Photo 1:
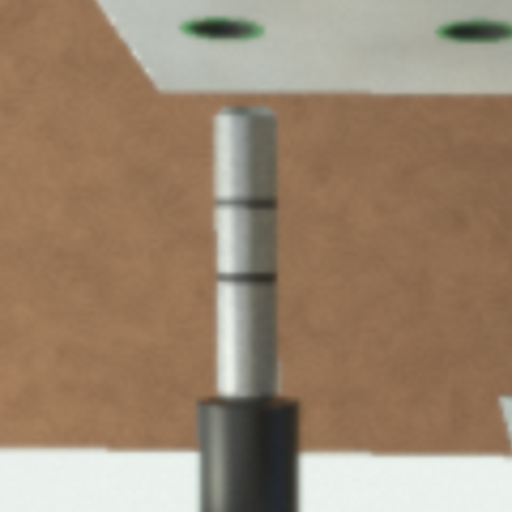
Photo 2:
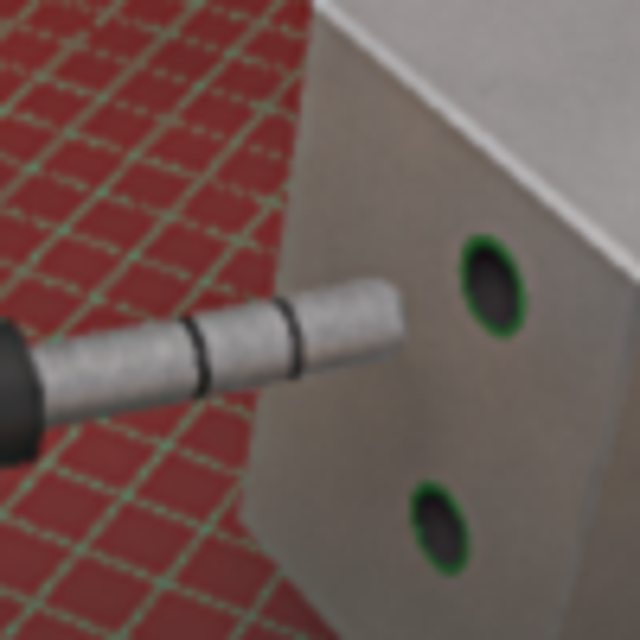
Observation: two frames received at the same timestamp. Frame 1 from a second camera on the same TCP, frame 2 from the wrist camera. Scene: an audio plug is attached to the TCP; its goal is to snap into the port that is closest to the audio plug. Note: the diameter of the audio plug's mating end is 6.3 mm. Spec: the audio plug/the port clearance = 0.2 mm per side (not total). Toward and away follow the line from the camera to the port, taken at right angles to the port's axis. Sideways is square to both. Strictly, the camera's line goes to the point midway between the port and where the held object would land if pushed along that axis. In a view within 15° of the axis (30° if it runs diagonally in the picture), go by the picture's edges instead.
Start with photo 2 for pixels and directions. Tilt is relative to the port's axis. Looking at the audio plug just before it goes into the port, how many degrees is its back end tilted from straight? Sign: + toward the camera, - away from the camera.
-6°

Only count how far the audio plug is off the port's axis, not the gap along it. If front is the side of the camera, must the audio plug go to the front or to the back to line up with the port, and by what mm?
To the front, 3.4 mm.

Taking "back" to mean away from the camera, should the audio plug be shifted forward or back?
forward

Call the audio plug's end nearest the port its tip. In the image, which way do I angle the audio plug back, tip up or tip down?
Tip up

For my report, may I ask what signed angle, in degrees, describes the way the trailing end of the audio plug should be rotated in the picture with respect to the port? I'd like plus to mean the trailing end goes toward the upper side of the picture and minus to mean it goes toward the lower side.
-6°

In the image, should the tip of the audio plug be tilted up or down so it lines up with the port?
up
